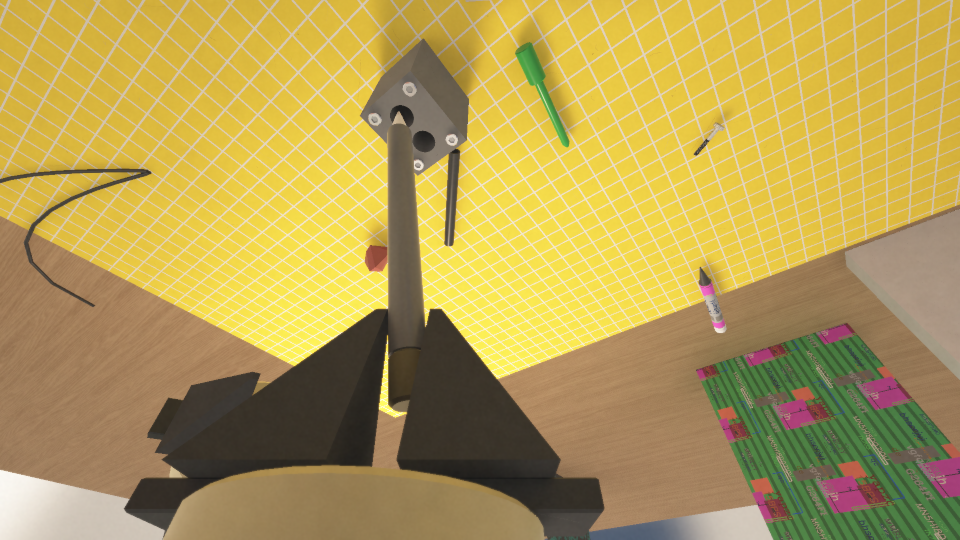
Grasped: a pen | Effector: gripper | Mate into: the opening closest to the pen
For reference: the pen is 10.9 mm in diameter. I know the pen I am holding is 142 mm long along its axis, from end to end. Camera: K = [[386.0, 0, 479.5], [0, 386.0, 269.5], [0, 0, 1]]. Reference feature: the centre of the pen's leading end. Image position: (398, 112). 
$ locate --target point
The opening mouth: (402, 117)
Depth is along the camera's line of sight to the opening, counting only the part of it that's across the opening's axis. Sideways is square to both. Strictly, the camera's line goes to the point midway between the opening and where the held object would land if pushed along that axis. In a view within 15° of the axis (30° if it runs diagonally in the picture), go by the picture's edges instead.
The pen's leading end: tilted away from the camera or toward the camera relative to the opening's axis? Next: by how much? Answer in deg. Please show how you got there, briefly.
Leading end at (398, 112)
50 mm back along its center line: (401, 178)
If it were straight, that would be at (379, 164)
The difference has a component of 6.2 px away from the camera
At about 2.17 px/mm, that's 6.2 / 2.17 = 2.9 mm
Its back end leans asin(2.9 / 50) = 3° that way, so its leading end points toward the camera
Answer: toward, 3°

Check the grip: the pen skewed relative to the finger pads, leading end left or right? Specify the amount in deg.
left, 9°

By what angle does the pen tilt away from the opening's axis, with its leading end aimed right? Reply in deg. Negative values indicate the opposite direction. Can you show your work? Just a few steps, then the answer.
Leading end at (398, 112)
50 mm back along its center line: (401, 178)
If it were straight, that would be at (379, 164)
The difference has a component of 25.9 px right
At about 2.65 px/mm, that's 25.9 / 2.65 = 9.8 mm
Its back end leans asin(9.8 / 50) = 11° that way, so its leading end points left
Answer: -11

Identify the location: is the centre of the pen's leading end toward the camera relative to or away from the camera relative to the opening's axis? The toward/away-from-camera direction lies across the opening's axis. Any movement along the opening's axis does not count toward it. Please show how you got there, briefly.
Leading end at (398, 112), opening at (402, 117)
Gap along the axis ≈ 6.9 mm
Pushed straight in, it lands at (400, 106)
Its miss has a component of 8.9 px toward the camera
Scale that way ≈ 1.91 px/mm
Offset = 8.9 / 1.91 = 4.7 mm
Answer: toward
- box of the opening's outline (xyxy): [390, 105, 413, 128]
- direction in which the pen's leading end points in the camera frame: [-0.15, -0.78, 0.61]
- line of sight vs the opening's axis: 25°
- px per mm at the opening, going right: 2.1
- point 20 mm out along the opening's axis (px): (395, 134)
